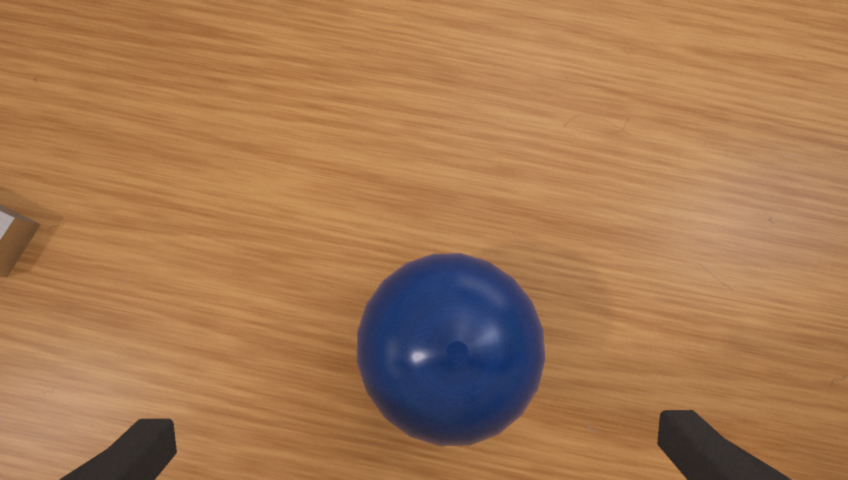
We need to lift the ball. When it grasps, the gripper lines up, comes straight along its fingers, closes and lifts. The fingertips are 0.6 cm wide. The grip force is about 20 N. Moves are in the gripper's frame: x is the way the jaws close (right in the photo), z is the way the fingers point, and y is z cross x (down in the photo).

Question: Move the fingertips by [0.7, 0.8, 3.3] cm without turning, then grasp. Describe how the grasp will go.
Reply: It's held firmly, and lifts cleanly.
